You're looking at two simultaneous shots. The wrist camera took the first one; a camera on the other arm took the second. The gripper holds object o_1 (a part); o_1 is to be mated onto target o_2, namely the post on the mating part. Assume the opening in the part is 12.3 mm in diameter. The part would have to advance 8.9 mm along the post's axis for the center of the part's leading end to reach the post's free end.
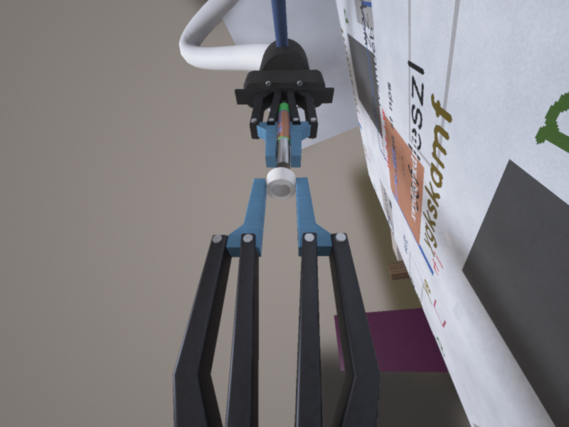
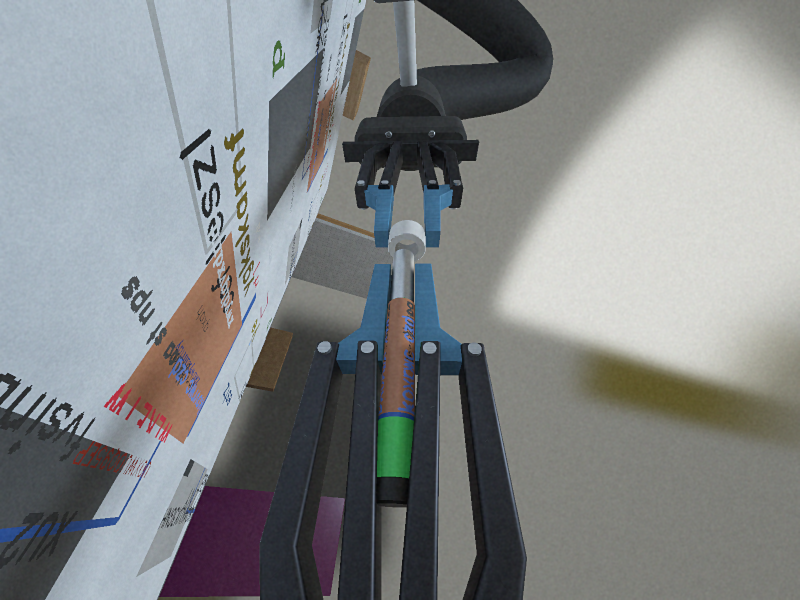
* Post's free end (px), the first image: (283, 167)
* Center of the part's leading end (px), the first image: (281, 178)
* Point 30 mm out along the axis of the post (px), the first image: (282, 199)
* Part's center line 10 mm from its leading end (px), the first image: (281, 188)
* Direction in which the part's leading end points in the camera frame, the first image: [0.01, -0.79, 0.62]
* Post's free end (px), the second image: (403, 257)
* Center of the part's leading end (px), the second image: (406, 249)
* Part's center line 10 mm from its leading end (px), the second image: (407, 237)
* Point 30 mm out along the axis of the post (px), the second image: (405, 222)
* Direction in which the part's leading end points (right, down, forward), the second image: [-0.04, 0.75, -0.66]
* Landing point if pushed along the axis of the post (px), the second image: (406, 260)
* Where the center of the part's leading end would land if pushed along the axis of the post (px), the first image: (281, 170)
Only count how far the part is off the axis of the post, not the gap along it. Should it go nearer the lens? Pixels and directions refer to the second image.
Yes
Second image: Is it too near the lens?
No
